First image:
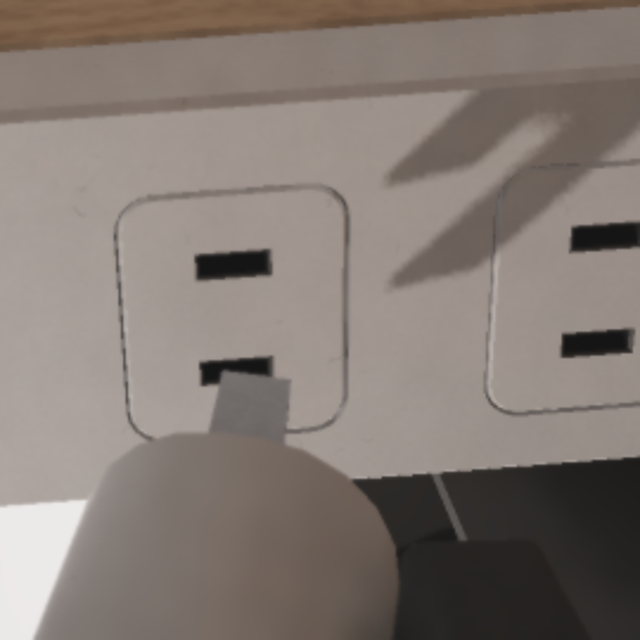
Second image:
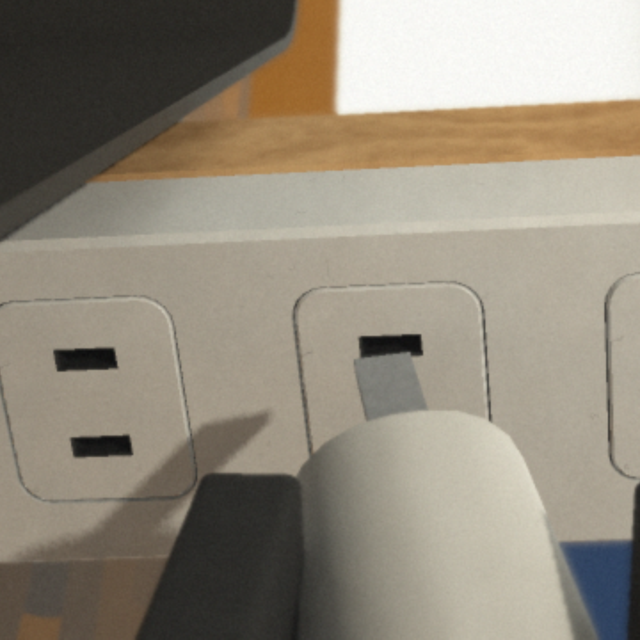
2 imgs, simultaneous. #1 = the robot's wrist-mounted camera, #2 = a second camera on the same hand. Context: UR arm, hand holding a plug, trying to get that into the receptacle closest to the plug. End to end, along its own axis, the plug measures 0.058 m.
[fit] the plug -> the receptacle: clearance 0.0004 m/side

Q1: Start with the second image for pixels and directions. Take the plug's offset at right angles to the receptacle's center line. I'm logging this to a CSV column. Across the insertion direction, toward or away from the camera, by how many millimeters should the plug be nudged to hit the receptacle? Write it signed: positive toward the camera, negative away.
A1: -5.4

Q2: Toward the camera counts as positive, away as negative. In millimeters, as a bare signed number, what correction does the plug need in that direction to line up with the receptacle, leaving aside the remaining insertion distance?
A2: -5.4

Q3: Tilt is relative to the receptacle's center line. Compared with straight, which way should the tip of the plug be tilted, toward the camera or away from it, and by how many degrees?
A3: Away from the camera, 2°

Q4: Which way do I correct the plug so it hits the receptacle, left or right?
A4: right

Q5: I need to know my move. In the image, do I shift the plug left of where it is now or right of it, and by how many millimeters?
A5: Right of it, 1.1 mm

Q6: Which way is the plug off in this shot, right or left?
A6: It's off to the left.

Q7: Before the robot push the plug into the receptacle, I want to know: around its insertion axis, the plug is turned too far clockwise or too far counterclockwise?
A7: Too far clockwise

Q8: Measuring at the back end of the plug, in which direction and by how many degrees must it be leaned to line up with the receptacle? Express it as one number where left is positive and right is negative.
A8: +15°

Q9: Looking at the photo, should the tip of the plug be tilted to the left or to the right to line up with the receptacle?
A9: To the right.

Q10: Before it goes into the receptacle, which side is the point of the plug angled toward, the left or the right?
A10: It's angled toward the left.
